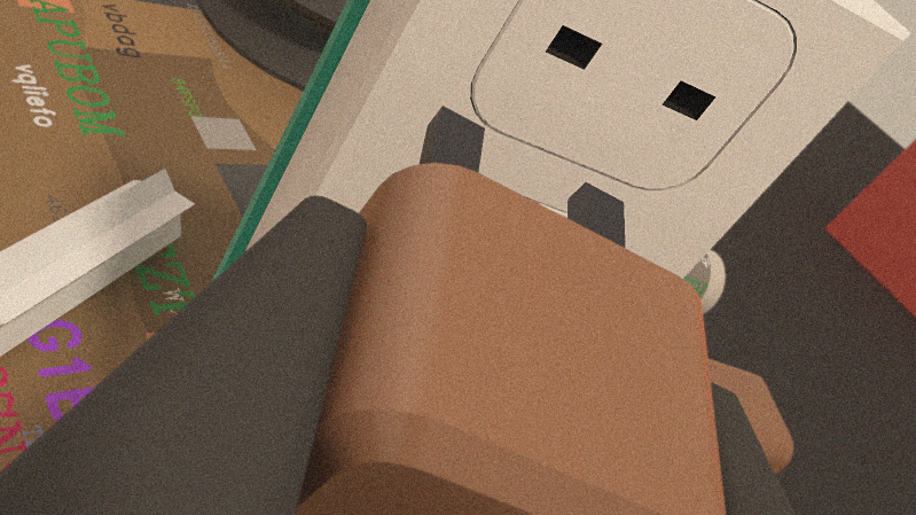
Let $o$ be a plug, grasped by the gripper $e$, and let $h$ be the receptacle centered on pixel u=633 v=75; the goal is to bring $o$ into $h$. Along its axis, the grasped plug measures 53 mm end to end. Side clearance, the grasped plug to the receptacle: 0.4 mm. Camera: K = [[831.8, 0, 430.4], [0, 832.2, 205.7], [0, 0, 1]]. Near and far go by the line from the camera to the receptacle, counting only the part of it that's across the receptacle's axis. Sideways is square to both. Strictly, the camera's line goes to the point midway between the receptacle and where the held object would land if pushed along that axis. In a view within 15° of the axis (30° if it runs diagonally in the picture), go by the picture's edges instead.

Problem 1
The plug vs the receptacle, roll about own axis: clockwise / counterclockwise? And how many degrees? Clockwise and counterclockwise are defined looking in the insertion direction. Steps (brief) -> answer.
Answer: Across its tip, its midline runs from (435, 113) to (614, 207)
Matched to the receptacle, that would run from (433, 115) to (616, 206)
So it's rolled about 2° clockwise
Answer: 2° clockwise
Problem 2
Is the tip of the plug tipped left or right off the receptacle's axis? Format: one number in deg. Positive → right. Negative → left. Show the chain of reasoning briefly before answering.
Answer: Tip at (527, 162)
30 mm back along its center line: (512, 348)
If it were straight, that would be at (577, 330)
The difference has a component of 68.1 px left
At about 9.4 px/mm, that's 68.1 / 9.4 = 7.2 mm
Its tail end leans asin(7.2 / 30) = 14° that way, so its tip points right
Answer: 14
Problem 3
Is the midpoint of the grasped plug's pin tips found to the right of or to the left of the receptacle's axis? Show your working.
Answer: Tip at (527, 162), receptacle at (633, 75)
Gap along the axis ≈ 20.8 mm
Pushed straight in, it lands at (504, 81)
Its miss has a component of 121.4 px left
Scale that way ≈ 6.71 px/mm
Offset = 121.4 / 6.71 = 18.1 mm
Answer: left
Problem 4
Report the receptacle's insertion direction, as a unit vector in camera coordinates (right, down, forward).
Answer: [-0.08, -0.63, 0.78]
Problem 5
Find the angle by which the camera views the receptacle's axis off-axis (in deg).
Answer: 35
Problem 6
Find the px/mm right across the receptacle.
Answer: 6.8
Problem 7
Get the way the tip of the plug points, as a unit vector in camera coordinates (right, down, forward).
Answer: [0.14, -0.70, 0.70]
